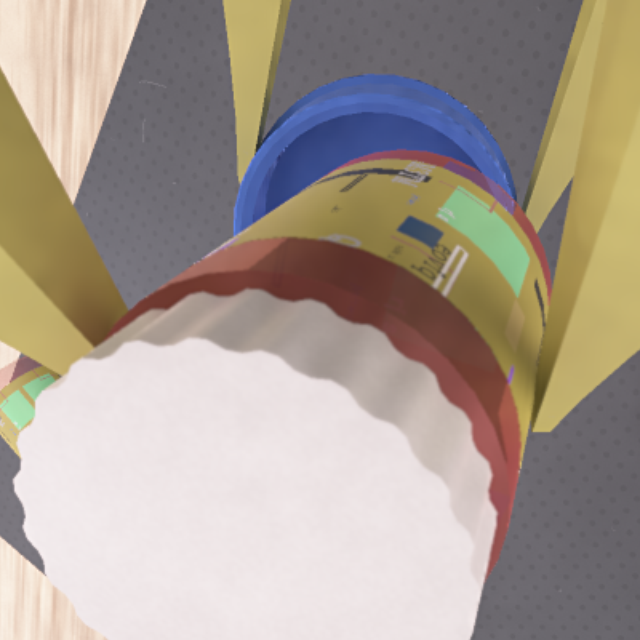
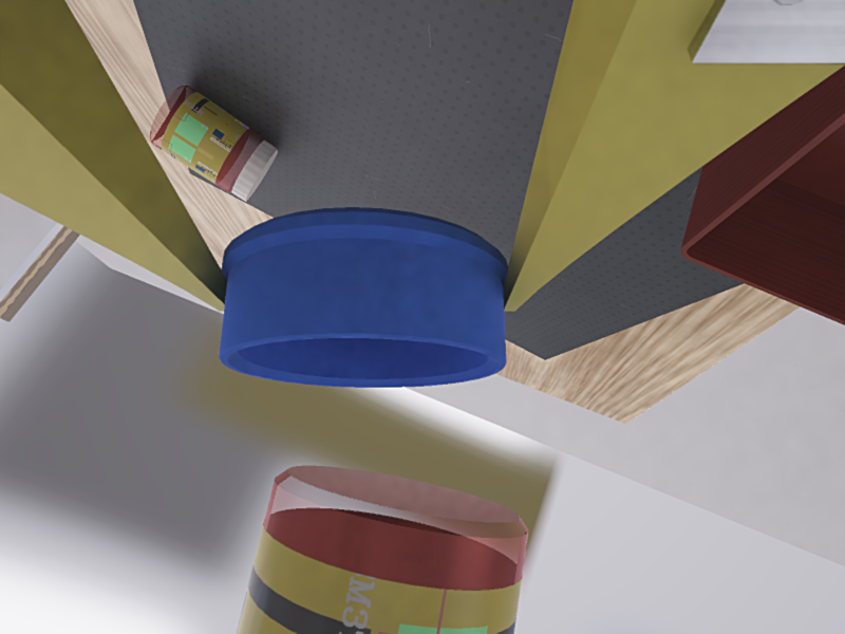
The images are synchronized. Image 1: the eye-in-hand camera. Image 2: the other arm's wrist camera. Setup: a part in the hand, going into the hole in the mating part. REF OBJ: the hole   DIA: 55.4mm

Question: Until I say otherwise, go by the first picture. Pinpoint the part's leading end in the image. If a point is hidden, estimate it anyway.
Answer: (415, 291)
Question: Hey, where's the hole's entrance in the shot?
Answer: (377, 248)
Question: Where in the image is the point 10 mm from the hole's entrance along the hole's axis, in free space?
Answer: (374, 263)
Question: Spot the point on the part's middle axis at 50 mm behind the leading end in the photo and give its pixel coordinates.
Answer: (330, 421)
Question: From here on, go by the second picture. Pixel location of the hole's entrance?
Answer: (366, 368)
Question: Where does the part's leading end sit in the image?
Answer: (403, 490)
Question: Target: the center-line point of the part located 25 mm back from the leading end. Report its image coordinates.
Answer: (377, 620)
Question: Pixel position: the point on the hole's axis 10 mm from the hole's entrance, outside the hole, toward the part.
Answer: (365, 413)
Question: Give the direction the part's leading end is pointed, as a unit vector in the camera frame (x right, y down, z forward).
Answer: [0.19, -0.96, 0.21]
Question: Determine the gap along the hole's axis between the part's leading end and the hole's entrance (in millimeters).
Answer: 26 mm
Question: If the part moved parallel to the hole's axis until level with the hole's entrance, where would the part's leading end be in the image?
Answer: (404, 367)
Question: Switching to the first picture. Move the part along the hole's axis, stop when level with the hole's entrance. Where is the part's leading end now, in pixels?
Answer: (418, 249)
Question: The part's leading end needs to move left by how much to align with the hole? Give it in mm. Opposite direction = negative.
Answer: 9
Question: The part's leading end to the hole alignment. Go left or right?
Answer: Left
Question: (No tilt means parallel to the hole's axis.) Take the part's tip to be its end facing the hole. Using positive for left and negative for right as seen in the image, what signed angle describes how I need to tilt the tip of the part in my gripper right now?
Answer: 11°
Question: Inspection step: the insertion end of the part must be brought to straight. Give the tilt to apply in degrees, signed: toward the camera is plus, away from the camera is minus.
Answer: -2°
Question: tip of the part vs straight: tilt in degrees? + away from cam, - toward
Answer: -2°
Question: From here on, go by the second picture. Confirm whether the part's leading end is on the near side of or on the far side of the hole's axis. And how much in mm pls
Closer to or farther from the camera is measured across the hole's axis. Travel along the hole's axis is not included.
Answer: Near side, 3 mm
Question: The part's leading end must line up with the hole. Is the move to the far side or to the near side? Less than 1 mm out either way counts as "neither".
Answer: Far side
